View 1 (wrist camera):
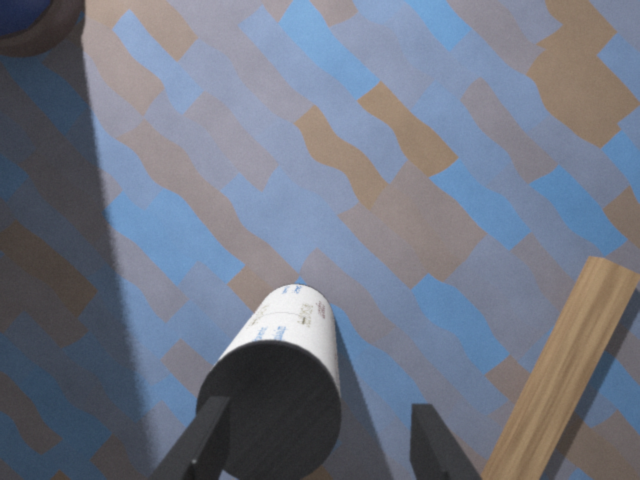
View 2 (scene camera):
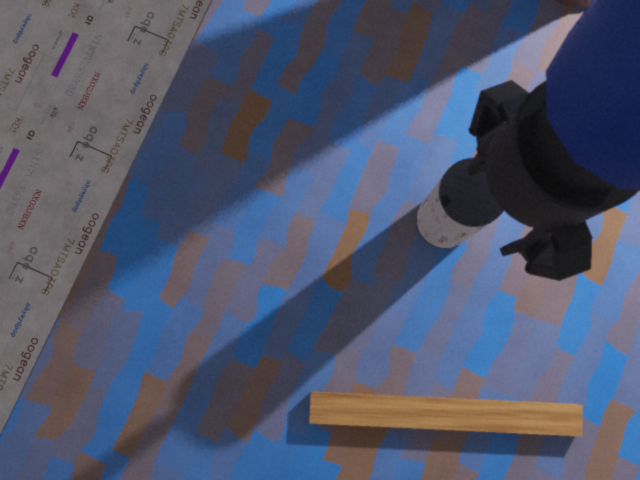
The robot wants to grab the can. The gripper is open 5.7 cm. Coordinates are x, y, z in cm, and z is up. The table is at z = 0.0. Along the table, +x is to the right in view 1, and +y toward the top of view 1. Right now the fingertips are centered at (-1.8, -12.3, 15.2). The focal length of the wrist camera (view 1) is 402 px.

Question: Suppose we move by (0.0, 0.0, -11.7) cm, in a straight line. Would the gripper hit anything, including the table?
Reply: Yes.

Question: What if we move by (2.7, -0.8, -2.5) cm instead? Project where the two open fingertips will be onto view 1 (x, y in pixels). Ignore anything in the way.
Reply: (317, 412) and (468, 418)

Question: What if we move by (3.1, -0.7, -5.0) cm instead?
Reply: (328, 384) and (457, 388)

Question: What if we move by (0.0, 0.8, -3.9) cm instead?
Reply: (252, 357) and (390, 362)

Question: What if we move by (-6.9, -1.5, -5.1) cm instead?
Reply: (104, 397) and (231, 401)
